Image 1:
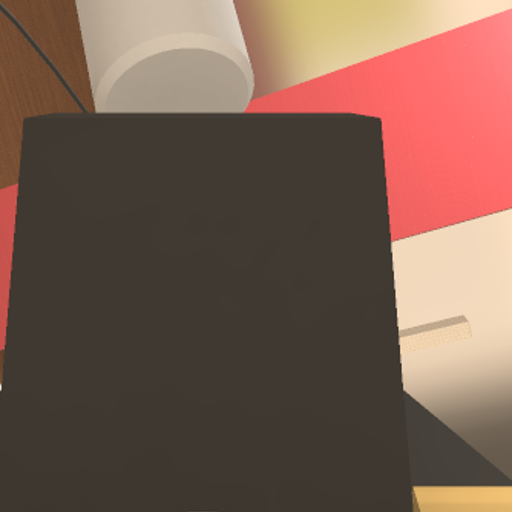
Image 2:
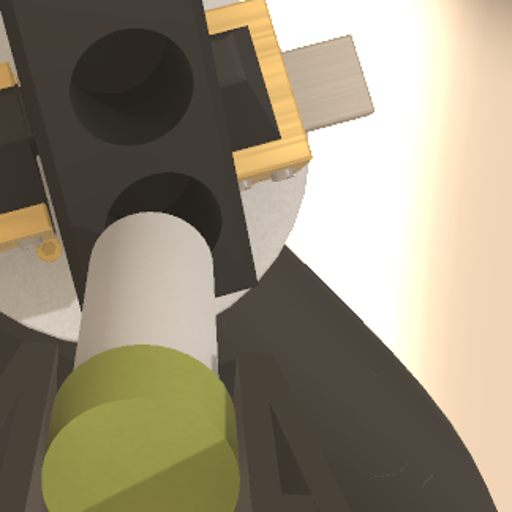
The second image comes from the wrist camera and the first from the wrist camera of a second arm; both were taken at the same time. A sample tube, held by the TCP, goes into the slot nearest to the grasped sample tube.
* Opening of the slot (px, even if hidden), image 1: (215, 203)
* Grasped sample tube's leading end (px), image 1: (177, 105)
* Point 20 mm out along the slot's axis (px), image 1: (214, 35)
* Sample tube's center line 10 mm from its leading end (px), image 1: (160, 33)
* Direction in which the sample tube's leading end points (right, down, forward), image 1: [0.19, 0.92, -0.35]
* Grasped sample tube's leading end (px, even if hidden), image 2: (151, 264)
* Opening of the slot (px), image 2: (163, 226)
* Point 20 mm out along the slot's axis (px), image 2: (192, 294)
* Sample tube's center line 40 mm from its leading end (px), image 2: (142, 438)
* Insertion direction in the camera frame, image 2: [-0.19, -0.37, 0.91]
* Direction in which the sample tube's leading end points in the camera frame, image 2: [0.01, -0.36, 0.93]
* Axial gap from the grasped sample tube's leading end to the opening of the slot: 0.0127 m
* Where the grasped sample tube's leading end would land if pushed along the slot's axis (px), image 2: (135, 222)
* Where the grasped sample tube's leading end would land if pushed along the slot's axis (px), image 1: (175, 213)
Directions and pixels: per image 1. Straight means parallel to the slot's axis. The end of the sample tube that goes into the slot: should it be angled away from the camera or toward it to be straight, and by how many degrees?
Away from the camera, 4°
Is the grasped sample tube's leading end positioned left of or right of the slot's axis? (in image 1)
Left
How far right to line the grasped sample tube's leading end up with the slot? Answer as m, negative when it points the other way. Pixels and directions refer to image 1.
+0.0039
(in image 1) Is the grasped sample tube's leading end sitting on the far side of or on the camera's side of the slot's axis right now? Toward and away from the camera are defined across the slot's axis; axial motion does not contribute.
Far side
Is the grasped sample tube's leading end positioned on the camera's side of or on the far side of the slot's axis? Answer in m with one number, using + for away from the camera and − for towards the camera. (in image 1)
+0.0019
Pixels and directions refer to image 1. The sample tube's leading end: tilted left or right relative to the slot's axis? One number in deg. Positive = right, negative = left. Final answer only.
+11
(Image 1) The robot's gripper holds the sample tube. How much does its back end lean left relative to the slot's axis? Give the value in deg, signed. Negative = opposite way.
+11
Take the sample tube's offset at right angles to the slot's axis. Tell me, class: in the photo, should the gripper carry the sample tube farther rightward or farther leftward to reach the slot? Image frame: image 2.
It should carry it farther rightward.
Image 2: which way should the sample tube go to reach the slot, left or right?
right
